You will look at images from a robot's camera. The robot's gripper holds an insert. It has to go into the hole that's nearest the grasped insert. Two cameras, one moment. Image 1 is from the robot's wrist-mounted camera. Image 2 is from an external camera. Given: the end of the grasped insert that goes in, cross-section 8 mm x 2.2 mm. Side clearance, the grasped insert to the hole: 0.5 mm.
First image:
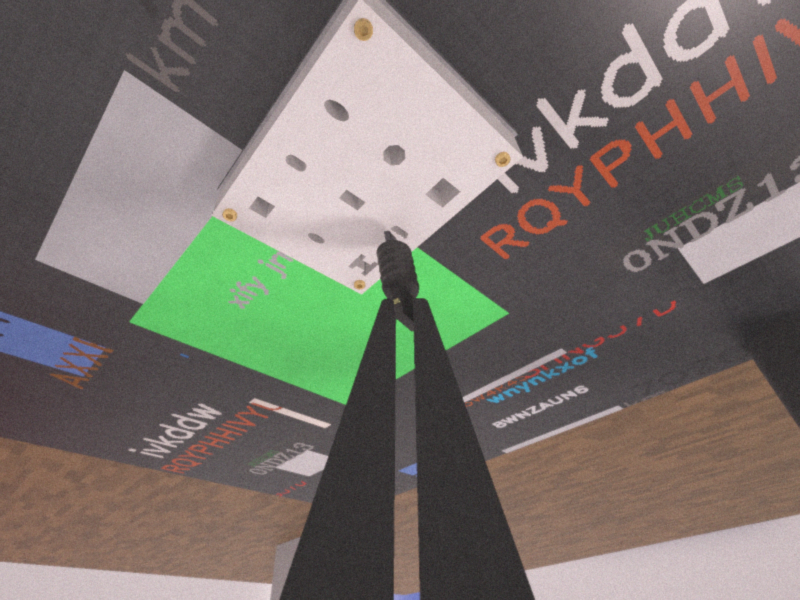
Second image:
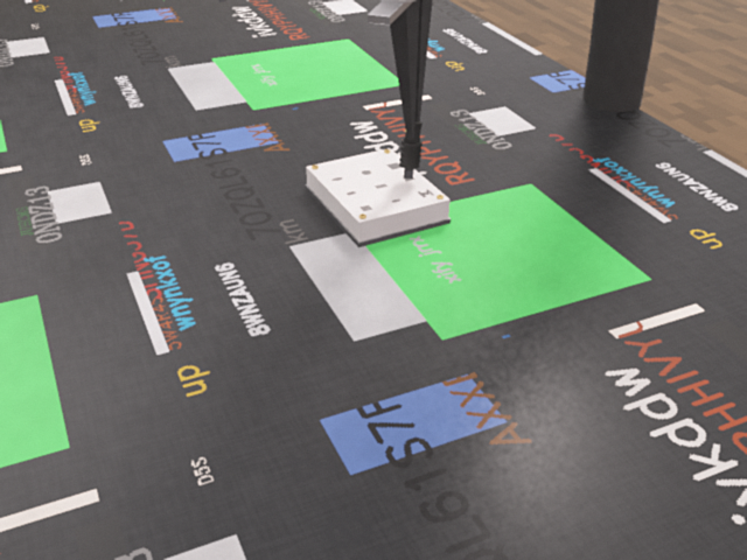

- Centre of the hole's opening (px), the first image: [400, 231]
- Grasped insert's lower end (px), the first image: [390, 235]
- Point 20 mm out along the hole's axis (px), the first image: [402, 264]
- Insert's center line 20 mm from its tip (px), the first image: [397, 269]
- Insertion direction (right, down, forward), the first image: [-0.05, -0.75, 0.66]
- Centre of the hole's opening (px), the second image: [409, 179]
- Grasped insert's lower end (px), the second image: [407, 178]
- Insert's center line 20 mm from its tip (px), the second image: [410, 154]
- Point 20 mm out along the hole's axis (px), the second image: [410, 156]
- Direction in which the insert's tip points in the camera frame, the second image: [-0.09, 0.85, 0.52]
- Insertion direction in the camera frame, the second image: [-0.01, 0.81, 0.58]
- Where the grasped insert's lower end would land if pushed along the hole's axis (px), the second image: [407, 181]
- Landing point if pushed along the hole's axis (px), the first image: [390, 231]

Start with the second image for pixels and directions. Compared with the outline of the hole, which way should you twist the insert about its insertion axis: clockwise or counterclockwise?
Twist it counterclockwise.

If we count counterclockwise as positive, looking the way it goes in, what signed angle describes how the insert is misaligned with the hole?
-17°

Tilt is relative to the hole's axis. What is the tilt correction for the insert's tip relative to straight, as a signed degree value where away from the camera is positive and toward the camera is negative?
+4°

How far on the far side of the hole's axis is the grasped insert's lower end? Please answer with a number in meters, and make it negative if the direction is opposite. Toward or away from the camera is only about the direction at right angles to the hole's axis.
-0.0038

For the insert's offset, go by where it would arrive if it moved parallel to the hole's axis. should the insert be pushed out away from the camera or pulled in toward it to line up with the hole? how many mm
pushed out away from the camera, 3.8 mm

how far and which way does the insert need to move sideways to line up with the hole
1.7 mm right

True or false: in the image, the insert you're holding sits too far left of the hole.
True

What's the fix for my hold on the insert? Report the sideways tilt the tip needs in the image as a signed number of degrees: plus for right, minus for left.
4°
